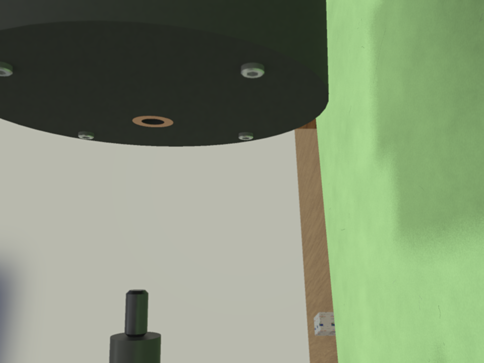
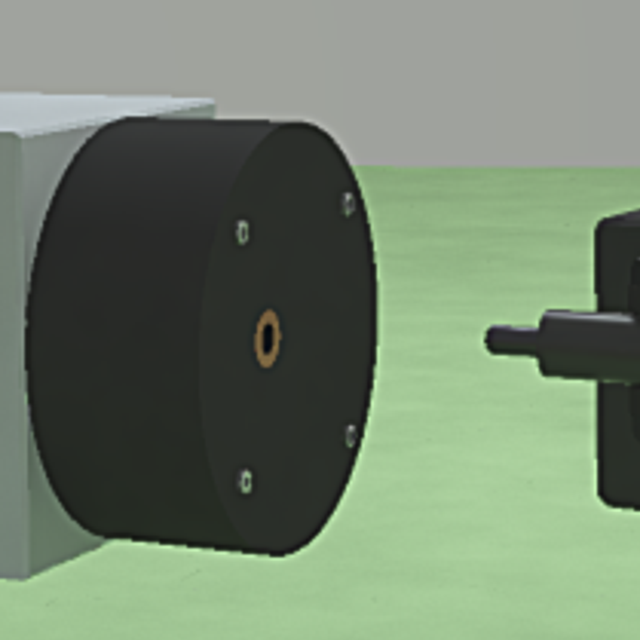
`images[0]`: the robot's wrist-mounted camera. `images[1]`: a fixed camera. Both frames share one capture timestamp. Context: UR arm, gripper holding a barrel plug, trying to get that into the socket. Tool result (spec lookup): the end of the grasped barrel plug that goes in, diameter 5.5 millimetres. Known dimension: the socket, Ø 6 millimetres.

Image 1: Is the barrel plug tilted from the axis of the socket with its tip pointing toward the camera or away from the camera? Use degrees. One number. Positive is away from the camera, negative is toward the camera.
0
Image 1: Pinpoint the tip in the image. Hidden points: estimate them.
(137, 290)
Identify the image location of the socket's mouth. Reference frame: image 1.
(152, 121)
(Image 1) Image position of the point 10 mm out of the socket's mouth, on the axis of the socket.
(151, 159)
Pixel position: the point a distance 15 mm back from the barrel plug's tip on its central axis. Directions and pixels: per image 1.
(135, 352)
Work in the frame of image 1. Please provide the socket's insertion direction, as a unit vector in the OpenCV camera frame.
[0.00, -0.99, 0.14]
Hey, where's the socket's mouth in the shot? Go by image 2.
(267, 338)
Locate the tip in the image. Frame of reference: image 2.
(488, 339)
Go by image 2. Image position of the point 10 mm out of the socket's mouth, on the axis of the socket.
(317, 342)
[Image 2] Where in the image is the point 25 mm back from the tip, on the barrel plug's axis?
(624, 348)
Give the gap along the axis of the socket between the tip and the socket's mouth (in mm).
43.1 mm
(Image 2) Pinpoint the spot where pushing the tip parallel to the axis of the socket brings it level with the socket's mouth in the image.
(267, 324)
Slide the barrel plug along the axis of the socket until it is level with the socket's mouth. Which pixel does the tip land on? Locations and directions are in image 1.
(142, 121)
